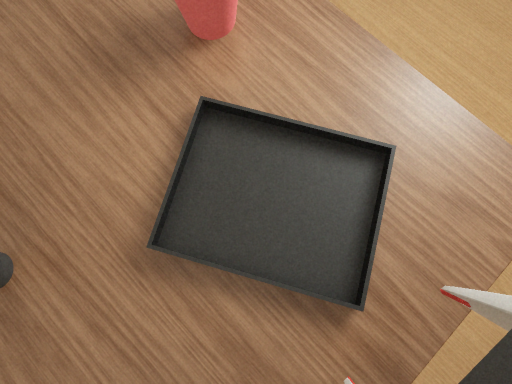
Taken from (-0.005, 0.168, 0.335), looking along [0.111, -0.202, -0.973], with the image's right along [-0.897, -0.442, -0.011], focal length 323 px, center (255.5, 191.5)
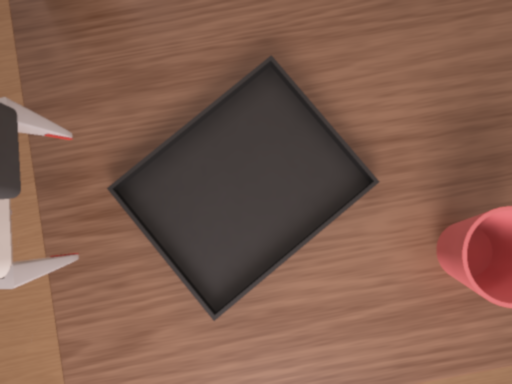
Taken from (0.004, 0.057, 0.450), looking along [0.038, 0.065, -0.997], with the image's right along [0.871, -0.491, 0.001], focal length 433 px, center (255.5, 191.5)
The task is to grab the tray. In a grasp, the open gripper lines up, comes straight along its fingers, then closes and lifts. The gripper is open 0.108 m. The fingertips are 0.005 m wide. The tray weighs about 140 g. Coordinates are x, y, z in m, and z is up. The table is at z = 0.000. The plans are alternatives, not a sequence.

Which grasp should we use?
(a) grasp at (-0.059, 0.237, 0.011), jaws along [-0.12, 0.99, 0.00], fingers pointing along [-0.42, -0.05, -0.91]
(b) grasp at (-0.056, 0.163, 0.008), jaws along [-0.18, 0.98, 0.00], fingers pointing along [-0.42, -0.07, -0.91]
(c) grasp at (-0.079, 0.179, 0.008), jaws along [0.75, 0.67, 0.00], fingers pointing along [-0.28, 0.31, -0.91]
(b)

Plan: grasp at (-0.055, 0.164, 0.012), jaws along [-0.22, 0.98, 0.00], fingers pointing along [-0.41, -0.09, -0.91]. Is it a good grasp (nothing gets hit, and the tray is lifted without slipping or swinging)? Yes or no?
Yes

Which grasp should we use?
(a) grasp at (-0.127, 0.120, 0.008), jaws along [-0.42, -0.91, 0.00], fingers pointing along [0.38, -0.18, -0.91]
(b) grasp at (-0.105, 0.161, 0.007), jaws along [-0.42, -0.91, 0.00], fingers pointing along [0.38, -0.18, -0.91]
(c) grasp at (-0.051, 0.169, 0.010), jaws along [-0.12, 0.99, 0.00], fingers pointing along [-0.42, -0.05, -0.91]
(c)
